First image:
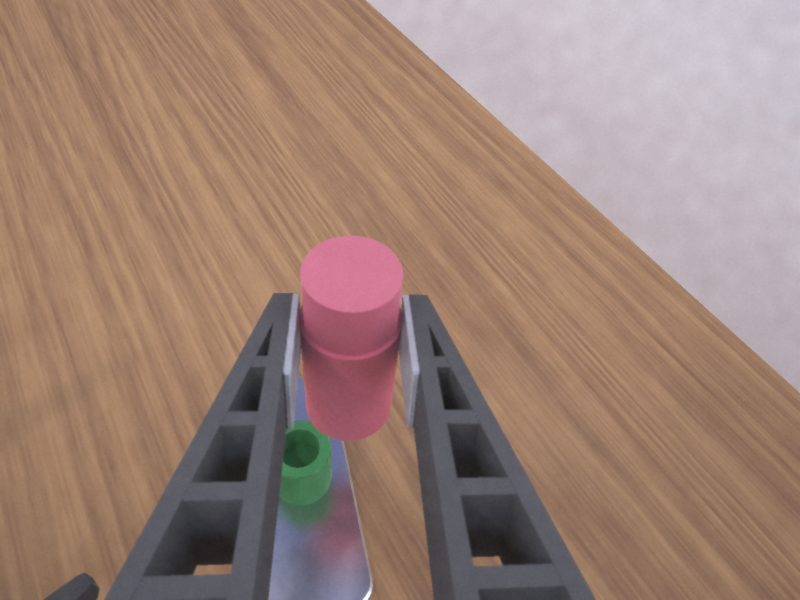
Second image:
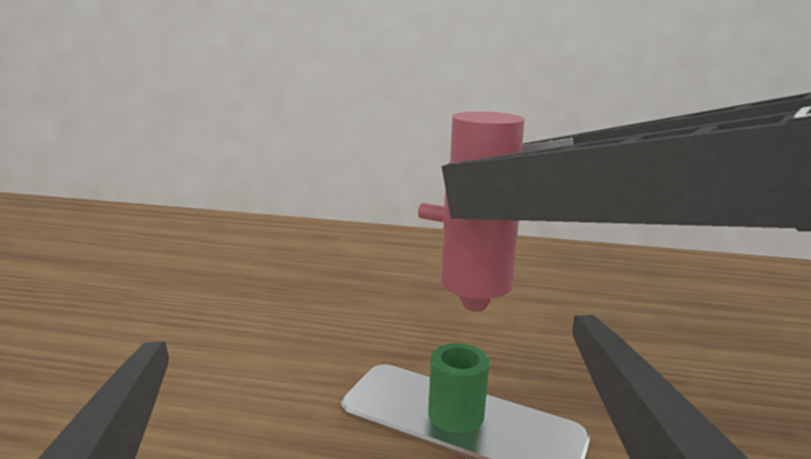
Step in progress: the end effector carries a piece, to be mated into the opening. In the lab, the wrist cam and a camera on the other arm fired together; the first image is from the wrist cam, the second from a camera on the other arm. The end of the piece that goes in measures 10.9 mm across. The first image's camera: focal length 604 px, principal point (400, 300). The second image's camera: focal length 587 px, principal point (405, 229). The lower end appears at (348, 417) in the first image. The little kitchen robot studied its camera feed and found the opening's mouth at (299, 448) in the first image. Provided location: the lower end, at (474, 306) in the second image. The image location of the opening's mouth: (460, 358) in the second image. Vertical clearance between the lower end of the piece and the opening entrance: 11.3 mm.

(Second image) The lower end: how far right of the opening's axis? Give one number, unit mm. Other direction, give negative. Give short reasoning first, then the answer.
Lower end at (474, 306), opening at (460, 358)
Gap along the axis ≈ 11.3 mm
Pushed straight in, it lands at (472, 335)
Its miss has a component of 10.4 px right
Scale that way ≈ 3.01 px/mm
Offset = 10.4 / 3.01 = 3.5 mm
Answer: 3.5

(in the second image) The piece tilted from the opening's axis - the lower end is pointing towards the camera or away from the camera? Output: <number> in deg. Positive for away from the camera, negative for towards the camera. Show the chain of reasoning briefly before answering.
If it were straight, the piece would be seen about 63° from end-on
It's seen about 63° from end-on
Its upper end leans 63 - 63 = 0°
Answer: 0

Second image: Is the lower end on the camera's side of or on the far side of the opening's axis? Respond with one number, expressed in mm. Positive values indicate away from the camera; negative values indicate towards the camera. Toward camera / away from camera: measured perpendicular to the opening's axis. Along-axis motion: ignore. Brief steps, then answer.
The second image: lower end at (474, 306), opening at (460, 358)
The first image: lower end at (348, 417), opening at (299, 448)
Let g be the gap along the axis, d the offset away from the second image's camera, and s the offset to the right in the second image
s ≈ 3.4 mm
In the second image it looks 17.5 mm out along the axis: 0.84 g + 0.54 d - 0.01 s = 17.5
In the first image it looks 15.2 mm across the axis (right is positive): 0.94 d + 0.35 s = 15.2
Solving: g = 11.3 mm, d = 14.9 mm
Answer: 14.9

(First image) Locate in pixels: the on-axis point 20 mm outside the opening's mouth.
(295, 416)

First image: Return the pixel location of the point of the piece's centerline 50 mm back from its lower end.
(351, 312)

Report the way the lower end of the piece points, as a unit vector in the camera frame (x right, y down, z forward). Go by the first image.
[-0.08, 0.63, 0.77]

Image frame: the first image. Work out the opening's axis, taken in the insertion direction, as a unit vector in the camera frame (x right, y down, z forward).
[-0.08, 0.63, 0.78]

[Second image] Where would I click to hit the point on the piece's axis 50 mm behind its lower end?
(485, 162)

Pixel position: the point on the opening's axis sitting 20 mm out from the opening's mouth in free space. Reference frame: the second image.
(464, 302)

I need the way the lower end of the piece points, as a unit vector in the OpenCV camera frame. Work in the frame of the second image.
[-0.02, 0.94, 0.35]

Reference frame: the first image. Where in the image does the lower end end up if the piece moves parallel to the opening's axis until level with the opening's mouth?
(348, 434)
